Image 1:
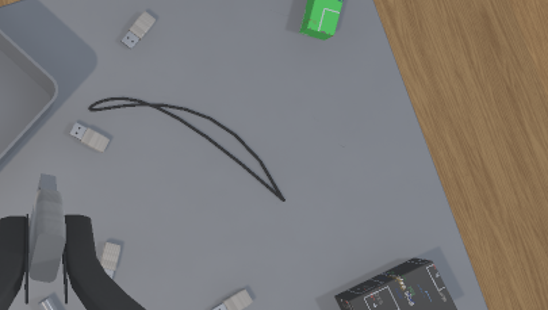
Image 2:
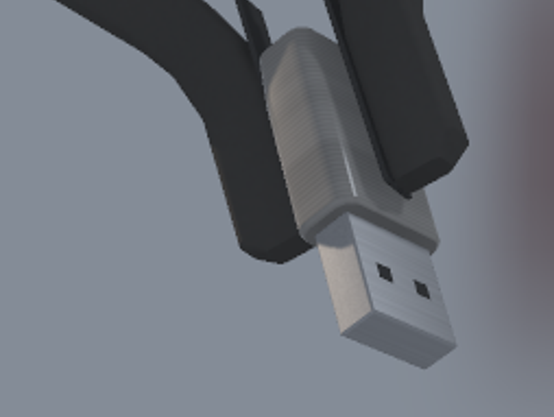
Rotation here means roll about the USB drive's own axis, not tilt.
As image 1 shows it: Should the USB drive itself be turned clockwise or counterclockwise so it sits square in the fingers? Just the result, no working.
Counterclockwise
